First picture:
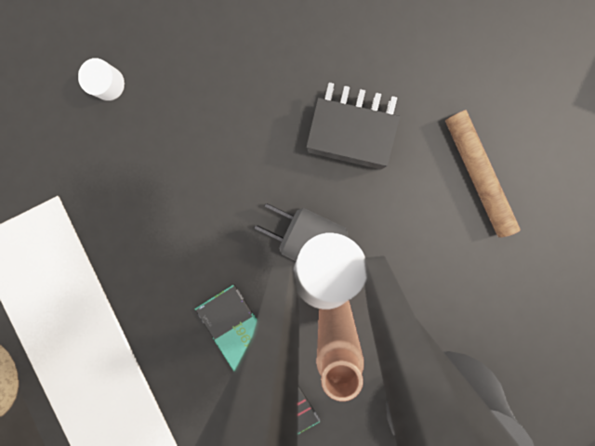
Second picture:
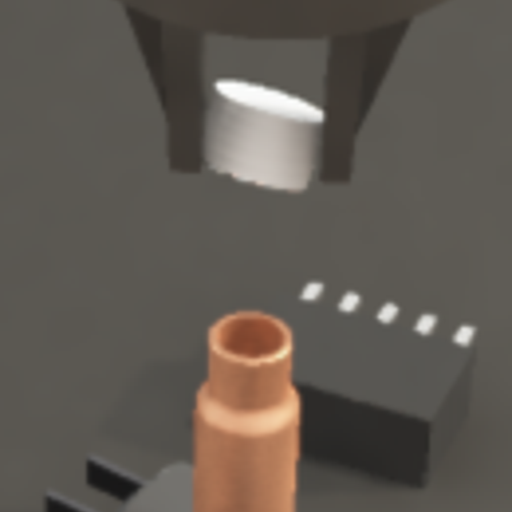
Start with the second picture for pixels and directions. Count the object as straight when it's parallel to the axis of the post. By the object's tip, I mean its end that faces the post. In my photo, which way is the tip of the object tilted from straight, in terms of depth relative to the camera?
Toward the camera
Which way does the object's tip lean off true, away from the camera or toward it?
Toward
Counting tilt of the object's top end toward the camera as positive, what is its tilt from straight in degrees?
-23°
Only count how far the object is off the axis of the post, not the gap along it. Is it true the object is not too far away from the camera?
No
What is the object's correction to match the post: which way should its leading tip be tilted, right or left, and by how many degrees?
Right, 14 degrees
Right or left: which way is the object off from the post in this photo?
It's off to the left.
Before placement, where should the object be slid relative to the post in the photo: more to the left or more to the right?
It should be slid more to the right.
